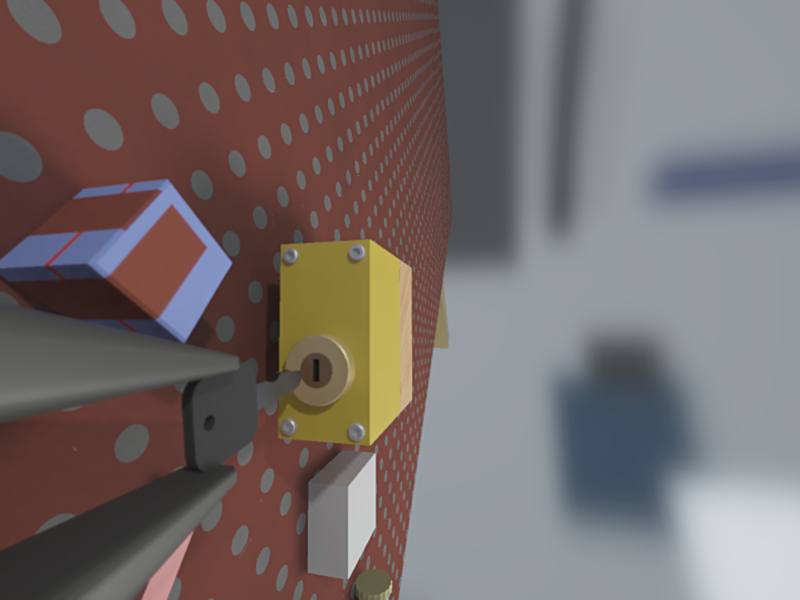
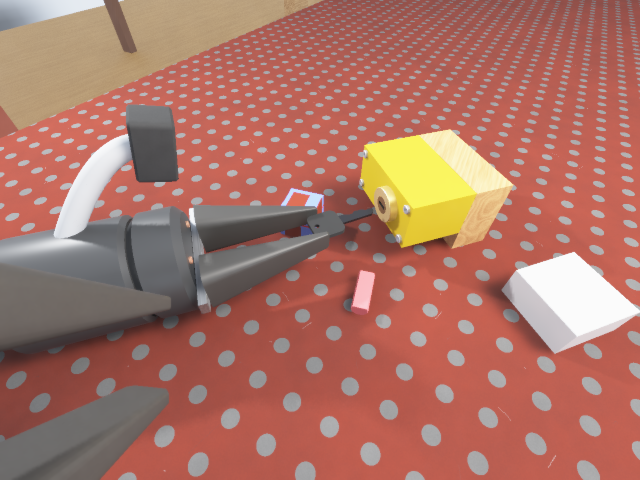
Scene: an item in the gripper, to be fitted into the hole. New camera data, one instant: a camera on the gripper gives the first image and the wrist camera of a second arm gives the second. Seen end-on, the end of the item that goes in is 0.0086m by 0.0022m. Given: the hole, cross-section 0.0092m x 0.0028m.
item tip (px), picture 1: (299, 373)
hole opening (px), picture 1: (316, 370)
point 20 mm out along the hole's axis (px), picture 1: (290, 378)
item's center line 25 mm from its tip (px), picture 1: (260, 393)
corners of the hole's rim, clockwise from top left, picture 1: (313, 359), (319, 359), (319, 382), (313, 381)
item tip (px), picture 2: (372, 210)
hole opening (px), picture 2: (381, 205)
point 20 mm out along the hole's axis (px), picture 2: (358, 210)
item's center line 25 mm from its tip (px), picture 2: (344, 218)
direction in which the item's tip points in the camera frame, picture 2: [0.91, -0.30, 0.29]
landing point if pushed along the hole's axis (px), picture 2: (381, 208)
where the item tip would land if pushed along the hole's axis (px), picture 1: (309, 370)

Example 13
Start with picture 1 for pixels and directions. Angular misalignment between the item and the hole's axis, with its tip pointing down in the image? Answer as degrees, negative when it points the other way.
-6

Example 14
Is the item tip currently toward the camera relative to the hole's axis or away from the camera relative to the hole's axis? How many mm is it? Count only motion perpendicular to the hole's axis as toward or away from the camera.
away, 3 mm

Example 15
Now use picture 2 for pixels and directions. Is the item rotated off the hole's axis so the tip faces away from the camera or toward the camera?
away

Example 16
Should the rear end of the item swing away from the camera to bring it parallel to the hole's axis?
yes

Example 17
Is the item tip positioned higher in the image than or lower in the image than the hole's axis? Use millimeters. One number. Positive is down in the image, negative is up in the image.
2
